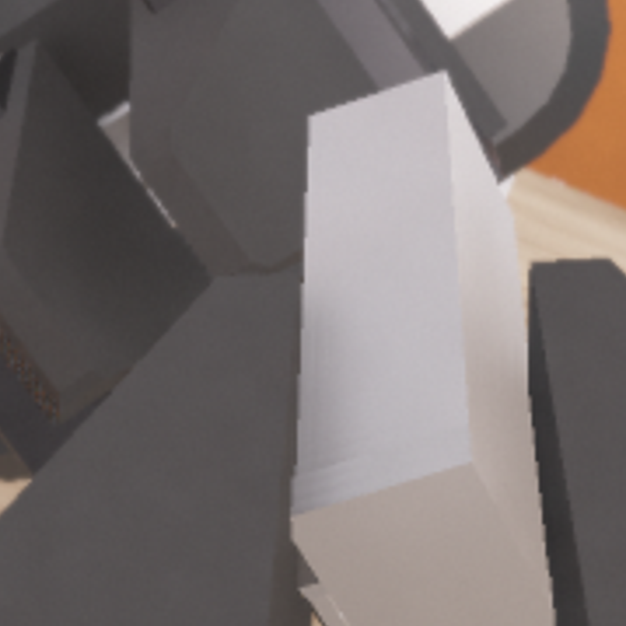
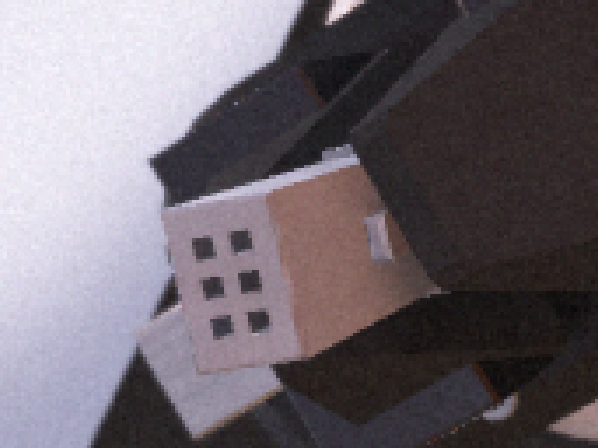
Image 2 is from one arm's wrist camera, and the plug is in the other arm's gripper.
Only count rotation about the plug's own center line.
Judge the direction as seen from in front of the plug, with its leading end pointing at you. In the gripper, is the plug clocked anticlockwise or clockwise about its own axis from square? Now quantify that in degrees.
19.7 deg clockwise
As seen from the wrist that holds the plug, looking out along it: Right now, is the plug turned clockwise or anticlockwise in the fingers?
anticlockwise
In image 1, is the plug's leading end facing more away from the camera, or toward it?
away
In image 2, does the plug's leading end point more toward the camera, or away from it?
toward
